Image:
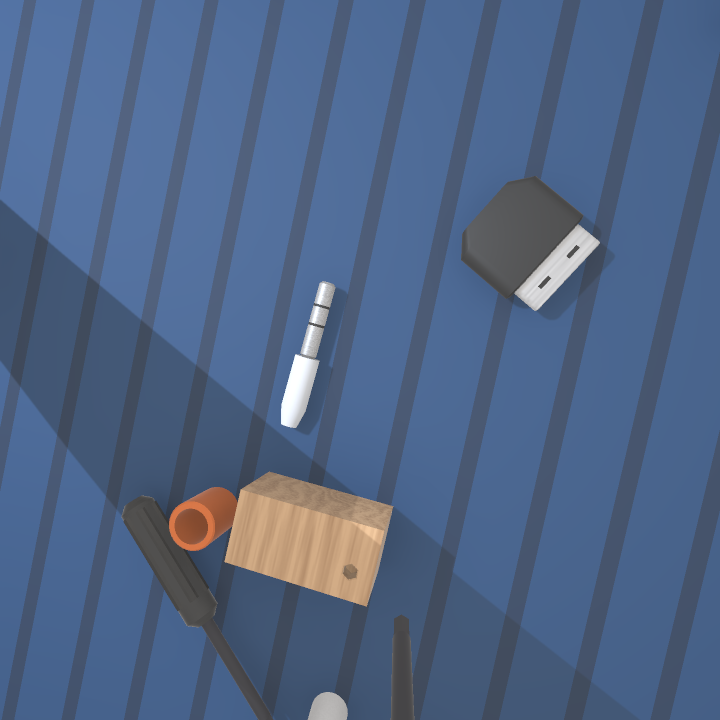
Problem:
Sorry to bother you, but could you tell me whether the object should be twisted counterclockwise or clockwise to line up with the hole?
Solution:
Clockwise
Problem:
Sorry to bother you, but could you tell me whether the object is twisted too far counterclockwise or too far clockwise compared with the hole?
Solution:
Counterclockwise
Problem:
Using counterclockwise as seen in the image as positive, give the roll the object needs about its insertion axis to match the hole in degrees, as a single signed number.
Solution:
-14
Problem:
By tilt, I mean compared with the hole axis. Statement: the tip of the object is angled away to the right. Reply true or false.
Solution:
false
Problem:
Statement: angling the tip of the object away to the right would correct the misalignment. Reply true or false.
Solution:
true
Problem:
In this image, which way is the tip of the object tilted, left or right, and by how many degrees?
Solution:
Left, 4 degrees
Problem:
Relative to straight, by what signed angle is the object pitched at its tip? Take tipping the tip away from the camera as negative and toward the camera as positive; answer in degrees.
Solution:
-3°
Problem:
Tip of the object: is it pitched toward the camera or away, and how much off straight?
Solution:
Away, 3°
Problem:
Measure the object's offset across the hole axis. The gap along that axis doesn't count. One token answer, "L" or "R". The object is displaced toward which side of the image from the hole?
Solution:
R
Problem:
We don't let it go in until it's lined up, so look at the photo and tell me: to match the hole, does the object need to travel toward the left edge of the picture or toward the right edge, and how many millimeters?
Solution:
Toward the left edge, 19.5 mm
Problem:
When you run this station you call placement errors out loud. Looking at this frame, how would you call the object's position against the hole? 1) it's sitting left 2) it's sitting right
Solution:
2
